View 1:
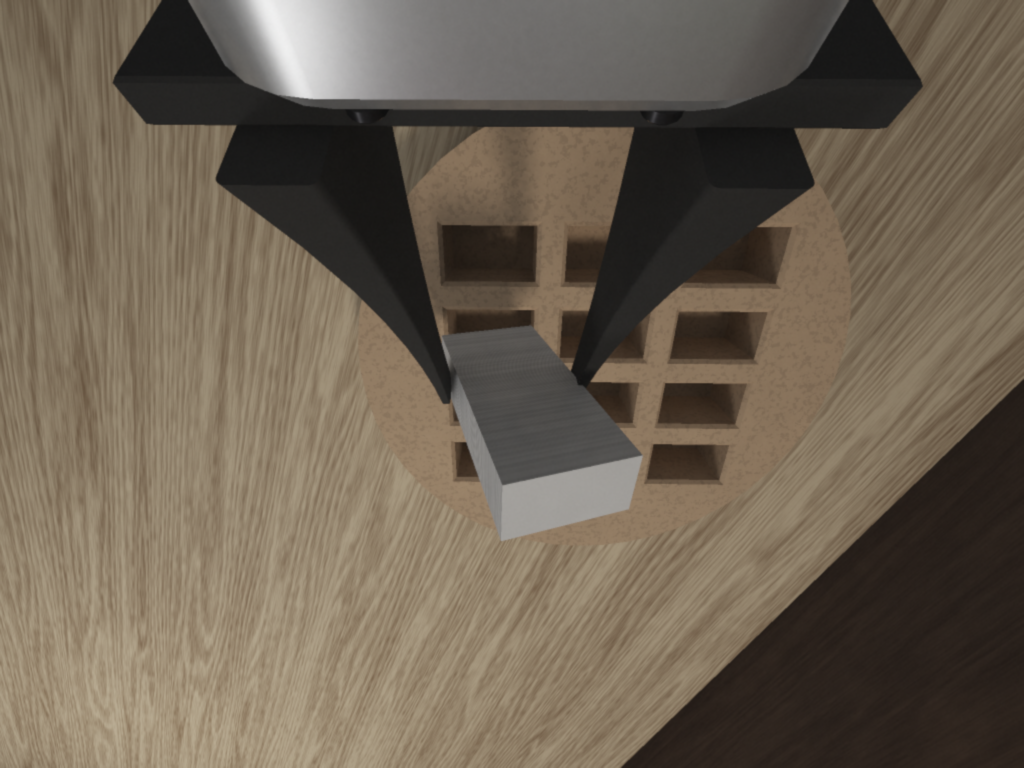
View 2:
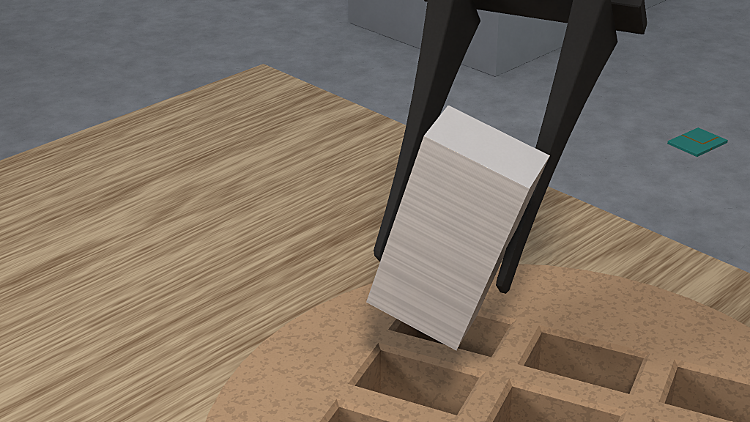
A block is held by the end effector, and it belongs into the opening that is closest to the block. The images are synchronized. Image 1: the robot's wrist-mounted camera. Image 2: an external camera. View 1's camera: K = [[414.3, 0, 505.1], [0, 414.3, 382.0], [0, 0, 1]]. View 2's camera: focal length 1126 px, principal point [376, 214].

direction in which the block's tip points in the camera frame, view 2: [-0.23, 0.70, 0.68]
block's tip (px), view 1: [487, 352]
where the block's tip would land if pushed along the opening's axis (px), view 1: [491, 329]
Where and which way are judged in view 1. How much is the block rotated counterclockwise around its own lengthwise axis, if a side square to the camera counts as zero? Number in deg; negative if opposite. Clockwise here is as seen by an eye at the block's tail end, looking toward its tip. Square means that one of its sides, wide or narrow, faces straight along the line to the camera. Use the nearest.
-26
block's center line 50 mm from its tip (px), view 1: [525, 417]
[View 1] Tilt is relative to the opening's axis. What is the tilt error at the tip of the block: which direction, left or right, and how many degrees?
Left, 19°
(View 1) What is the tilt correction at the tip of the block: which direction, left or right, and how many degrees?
Right, 19°
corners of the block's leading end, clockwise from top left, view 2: [389, 270], [476, 316], [456, 350], [366, 302]
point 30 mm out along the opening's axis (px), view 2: [418, 318]
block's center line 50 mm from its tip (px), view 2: [456, 222]
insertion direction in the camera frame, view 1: [0.01, -0.44, 0.90]
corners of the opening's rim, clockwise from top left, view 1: [446, 310], [534, 311], [533, 359], [449, 358]
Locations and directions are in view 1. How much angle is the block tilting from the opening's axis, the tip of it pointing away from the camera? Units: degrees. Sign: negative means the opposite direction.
-4
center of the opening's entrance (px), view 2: [417, 377]
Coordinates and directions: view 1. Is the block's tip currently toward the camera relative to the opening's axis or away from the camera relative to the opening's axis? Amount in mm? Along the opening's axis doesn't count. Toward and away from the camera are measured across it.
toward, 3.4 mm
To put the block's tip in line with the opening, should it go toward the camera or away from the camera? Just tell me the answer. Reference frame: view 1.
away
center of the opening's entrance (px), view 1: [490, 335]
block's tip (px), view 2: [421, 309]
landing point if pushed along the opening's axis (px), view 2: [420, 373]
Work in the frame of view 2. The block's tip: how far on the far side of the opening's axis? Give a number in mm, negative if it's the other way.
3.1
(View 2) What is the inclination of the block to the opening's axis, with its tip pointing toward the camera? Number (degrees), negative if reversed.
-13
